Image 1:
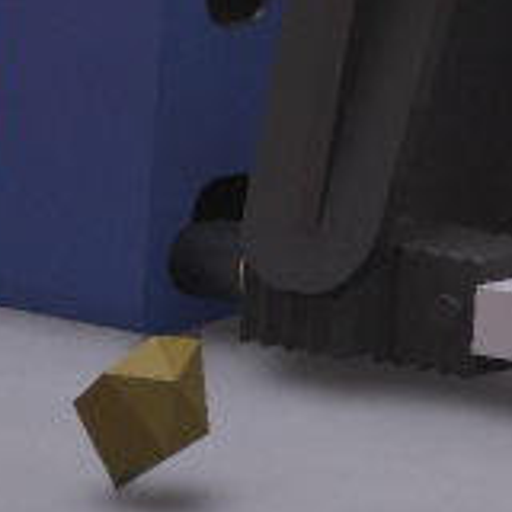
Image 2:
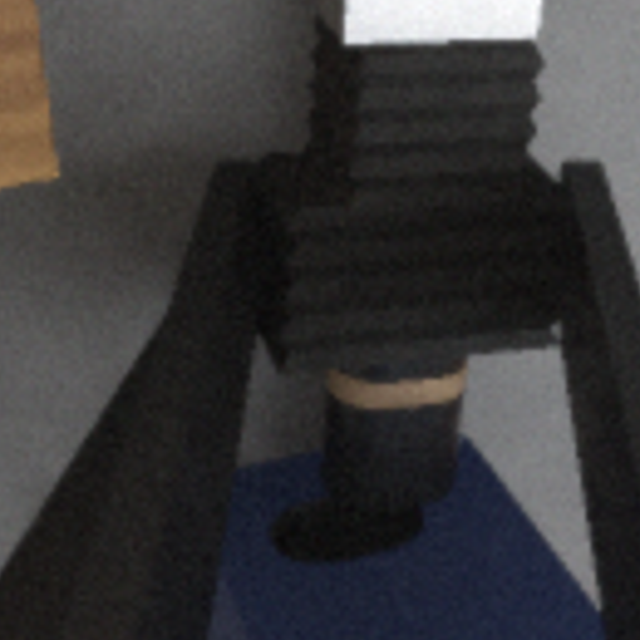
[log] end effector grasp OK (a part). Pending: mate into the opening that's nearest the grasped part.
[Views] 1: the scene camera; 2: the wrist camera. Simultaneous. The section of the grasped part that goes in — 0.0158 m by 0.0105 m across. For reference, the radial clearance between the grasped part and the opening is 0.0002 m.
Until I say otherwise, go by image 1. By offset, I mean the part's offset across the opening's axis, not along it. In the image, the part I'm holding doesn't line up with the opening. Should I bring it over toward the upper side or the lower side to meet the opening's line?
upper

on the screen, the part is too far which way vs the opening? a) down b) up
a

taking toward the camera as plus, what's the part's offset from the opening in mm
+5.2 mm

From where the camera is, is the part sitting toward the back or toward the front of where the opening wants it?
front

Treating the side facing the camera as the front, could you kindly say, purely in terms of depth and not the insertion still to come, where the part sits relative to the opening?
In front of it

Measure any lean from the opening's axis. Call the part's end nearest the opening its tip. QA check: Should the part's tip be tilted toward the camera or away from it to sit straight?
The tip should be tilted 5.6° toward the camera.

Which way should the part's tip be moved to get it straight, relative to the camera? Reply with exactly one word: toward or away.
toward

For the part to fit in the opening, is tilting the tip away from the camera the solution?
No

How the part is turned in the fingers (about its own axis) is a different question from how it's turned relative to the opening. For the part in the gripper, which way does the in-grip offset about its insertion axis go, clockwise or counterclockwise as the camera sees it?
counterclockwise

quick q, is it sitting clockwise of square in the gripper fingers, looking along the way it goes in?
no
